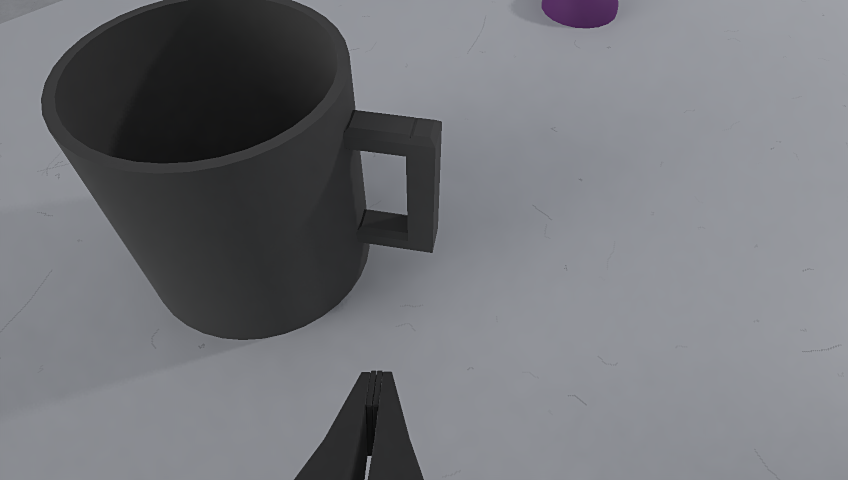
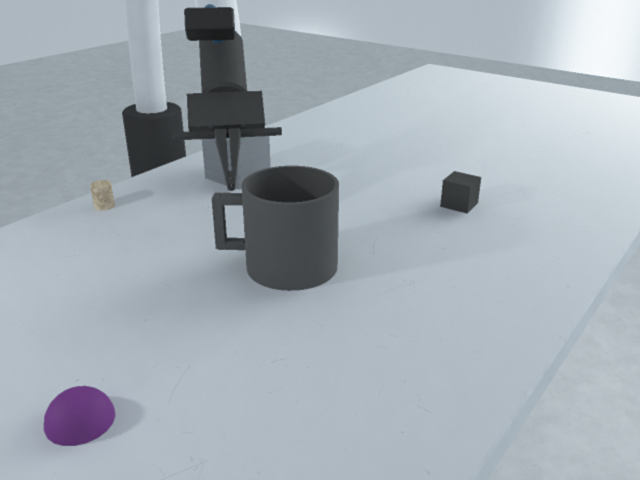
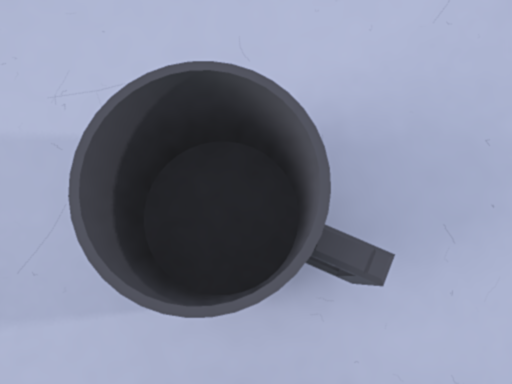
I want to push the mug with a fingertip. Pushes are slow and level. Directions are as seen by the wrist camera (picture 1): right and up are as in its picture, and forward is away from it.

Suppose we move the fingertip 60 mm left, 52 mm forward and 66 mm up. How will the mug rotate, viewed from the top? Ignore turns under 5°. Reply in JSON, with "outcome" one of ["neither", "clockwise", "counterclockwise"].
{"outcome": "clockwise"}

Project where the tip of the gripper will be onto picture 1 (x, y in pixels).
(216, 161)

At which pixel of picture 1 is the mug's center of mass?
(258, 187)

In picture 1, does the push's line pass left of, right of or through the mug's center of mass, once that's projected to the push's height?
Left of it

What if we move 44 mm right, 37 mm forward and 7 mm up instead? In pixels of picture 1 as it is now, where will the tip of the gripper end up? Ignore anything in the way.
(523, 341)

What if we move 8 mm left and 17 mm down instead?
(345, 462)

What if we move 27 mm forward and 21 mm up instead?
(384, 298)

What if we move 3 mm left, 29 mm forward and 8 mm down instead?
(376, 395)

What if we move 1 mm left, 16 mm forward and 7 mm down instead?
(379, 404)

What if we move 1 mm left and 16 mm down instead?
(372, 457)
